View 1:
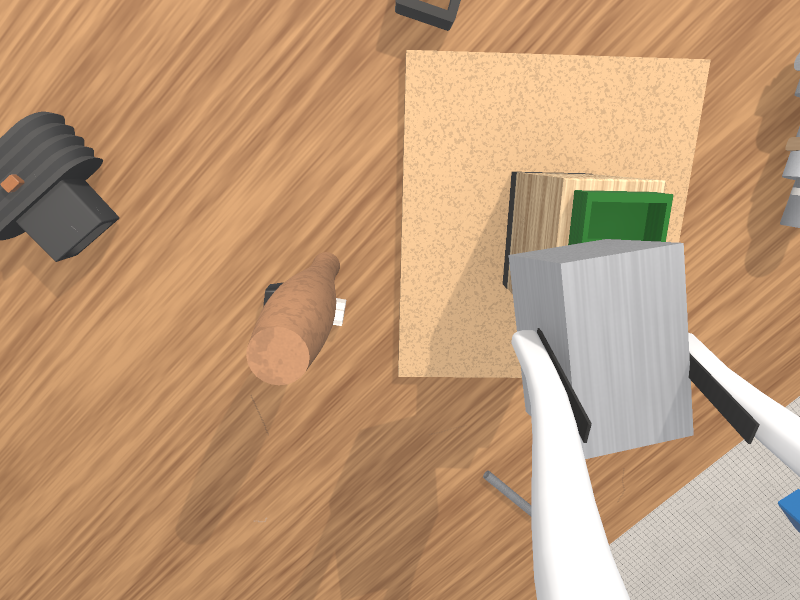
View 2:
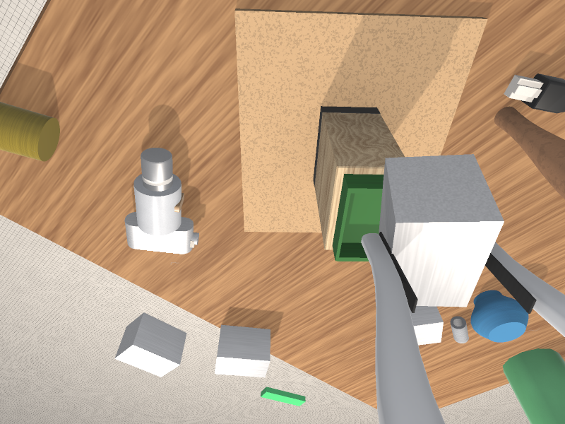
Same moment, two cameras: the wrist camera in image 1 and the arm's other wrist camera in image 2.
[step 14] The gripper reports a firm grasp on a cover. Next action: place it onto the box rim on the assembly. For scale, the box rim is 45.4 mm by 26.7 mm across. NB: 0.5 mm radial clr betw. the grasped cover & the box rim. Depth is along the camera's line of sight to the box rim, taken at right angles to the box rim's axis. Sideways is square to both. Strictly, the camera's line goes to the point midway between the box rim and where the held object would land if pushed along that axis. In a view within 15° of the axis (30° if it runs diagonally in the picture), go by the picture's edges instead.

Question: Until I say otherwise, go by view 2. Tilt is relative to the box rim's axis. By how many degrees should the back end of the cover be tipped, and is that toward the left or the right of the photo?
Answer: 9°, toward the right.

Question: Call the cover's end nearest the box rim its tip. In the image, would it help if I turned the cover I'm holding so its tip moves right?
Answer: No

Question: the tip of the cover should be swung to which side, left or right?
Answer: left

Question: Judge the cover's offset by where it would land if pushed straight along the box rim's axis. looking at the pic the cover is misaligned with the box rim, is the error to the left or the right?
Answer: to the right

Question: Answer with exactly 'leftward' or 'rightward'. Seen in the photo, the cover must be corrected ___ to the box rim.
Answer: leftward

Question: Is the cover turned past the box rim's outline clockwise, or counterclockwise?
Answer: counterclockwise

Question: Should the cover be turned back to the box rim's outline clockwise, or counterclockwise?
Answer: clockwise

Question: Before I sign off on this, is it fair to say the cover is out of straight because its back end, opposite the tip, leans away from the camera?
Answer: Yes

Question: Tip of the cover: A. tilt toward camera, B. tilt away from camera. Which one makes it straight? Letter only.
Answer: B

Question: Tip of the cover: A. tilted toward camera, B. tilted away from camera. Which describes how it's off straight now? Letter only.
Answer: A

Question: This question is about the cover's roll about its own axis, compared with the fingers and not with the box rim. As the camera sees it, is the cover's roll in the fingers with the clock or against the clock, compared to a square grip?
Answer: against the clock

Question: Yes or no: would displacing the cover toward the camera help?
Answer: No
